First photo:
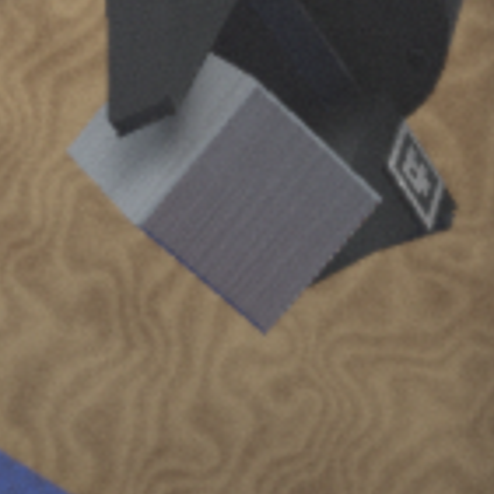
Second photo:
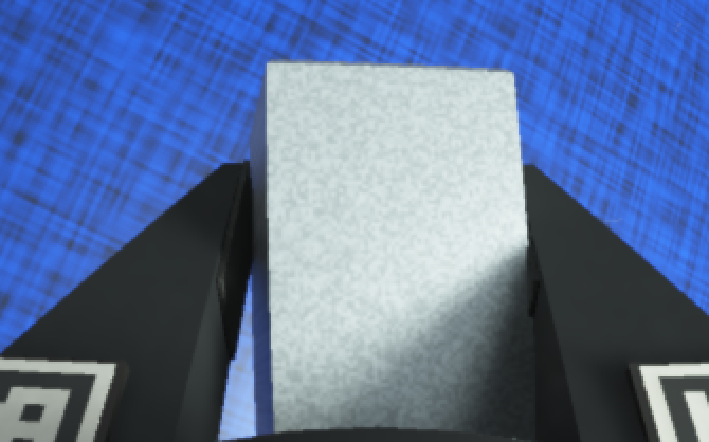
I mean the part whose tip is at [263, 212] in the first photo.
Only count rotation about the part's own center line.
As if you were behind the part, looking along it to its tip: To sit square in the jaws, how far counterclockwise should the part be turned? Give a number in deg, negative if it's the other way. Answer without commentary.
12
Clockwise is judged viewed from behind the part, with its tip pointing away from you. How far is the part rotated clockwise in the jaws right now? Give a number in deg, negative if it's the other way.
12
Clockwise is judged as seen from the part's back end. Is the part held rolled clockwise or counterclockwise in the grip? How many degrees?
Clockwise, 12°
